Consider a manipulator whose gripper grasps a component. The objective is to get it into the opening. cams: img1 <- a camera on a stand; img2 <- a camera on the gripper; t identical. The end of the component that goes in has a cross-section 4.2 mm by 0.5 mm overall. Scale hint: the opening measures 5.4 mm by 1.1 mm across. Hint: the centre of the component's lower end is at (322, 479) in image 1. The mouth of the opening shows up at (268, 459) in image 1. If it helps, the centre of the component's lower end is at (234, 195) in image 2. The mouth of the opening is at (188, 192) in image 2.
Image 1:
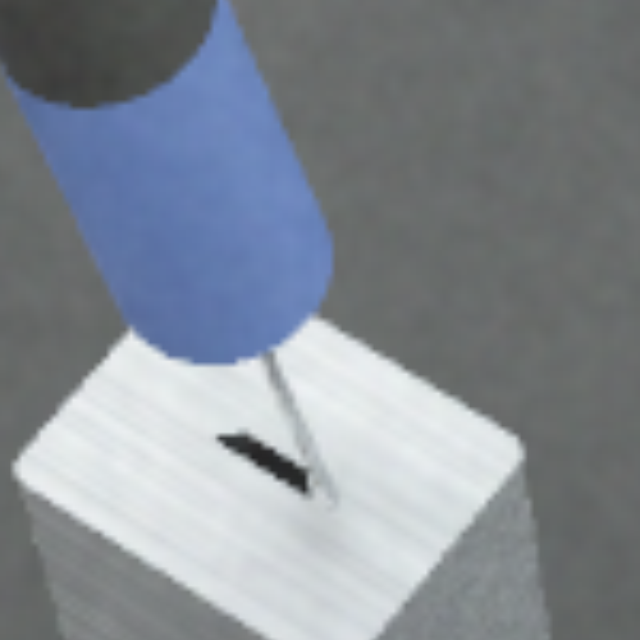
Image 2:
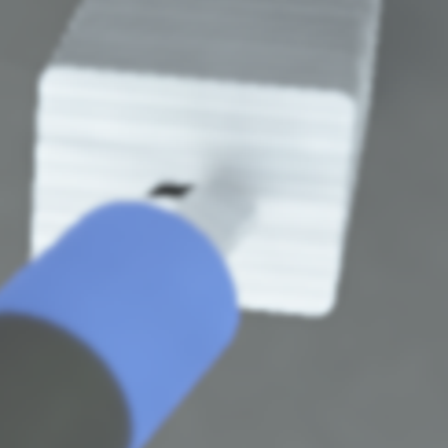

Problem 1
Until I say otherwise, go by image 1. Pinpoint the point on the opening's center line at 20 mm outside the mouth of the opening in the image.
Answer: (211, 201)
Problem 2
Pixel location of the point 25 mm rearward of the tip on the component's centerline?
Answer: (144, 98)
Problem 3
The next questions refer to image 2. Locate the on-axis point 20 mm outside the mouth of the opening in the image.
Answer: (142, 329)
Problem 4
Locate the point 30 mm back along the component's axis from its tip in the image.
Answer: (38, 400)
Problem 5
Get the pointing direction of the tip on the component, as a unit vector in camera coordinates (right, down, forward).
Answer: [0.41, -0.45, 0.79]
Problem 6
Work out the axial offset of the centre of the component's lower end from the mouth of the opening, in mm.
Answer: 0.5 mm
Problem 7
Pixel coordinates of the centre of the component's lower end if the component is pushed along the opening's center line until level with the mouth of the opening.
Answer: (235, 192)
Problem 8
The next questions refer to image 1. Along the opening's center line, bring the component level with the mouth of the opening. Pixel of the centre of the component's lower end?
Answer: (323, 485)
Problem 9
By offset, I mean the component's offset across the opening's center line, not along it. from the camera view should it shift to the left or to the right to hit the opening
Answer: to the left
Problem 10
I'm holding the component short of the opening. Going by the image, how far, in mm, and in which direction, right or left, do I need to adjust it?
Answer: 2.0 mm, left
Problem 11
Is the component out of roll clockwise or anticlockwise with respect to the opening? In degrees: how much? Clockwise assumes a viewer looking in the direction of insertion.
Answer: clockwise, 28°
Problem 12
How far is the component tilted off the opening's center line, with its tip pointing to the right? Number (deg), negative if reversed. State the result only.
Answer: +9
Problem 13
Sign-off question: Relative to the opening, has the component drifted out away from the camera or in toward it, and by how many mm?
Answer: In toward the camera, 1.8 mm
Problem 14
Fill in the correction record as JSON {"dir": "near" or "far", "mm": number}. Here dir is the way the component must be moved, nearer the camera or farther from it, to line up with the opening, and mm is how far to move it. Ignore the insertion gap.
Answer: {"dir": "far", "mm": 1.8}
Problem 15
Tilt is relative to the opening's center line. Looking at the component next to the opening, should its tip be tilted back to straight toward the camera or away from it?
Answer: Its tip should be tilted back away from the camera.
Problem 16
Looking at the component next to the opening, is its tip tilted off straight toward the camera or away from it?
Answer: Its tip is tilted off toward the camera.
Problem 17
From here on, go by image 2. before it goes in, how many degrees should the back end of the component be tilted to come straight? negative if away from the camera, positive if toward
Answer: +3°
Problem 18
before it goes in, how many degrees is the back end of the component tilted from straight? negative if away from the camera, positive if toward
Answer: -3°
